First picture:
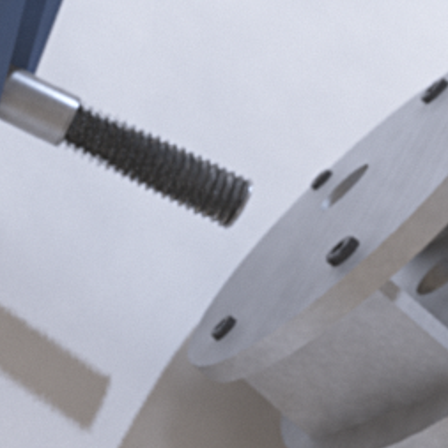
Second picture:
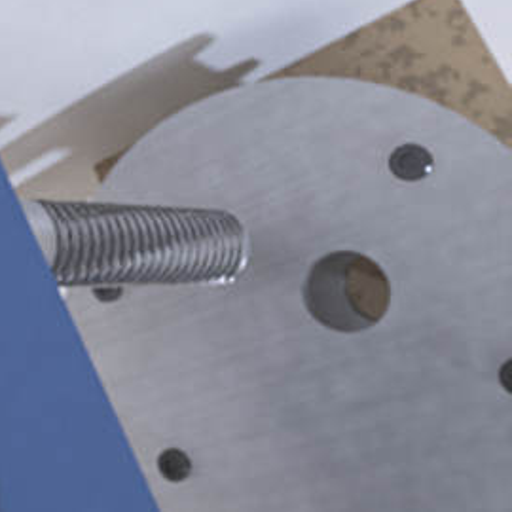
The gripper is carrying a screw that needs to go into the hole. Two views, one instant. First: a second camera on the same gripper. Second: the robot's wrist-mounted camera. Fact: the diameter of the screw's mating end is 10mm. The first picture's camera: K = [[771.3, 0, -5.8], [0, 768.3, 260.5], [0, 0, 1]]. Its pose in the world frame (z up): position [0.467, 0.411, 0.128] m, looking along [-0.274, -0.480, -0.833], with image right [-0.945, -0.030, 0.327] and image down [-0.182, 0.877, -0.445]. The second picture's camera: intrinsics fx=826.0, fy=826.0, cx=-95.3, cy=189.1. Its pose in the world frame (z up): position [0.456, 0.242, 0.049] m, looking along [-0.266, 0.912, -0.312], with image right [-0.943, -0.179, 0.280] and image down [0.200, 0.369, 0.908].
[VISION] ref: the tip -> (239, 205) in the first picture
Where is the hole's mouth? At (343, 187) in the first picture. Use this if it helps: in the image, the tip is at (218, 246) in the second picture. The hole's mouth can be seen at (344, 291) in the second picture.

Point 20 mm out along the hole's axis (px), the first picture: (254, 111)
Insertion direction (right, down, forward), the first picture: [0.74, 0.67, -0.07]
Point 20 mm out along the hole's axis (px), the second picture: (299, 297)
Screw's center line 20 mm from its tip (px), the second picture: (110, 244)
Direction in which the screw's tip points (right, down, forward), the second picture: [0.84, 0.05, 0.54]
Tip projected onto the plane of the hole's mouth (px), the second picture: (245, 247)
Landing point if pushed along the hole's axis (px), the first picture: (286, 245)
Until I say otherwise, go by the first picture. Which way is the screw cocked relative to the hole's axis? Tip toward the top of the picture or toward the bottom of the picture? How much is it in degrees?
14° up
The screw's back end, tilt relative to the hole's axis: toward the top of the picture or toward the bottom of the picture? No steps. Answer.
Down
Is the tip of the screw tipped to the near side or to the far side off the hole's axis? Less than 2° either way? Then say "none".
Far side
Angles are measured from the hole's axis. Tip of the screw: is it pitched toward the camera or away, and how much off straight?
Away, 8°
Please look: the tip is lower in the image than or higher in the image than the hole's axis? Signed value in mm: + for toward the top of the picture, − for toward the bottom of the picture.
-14
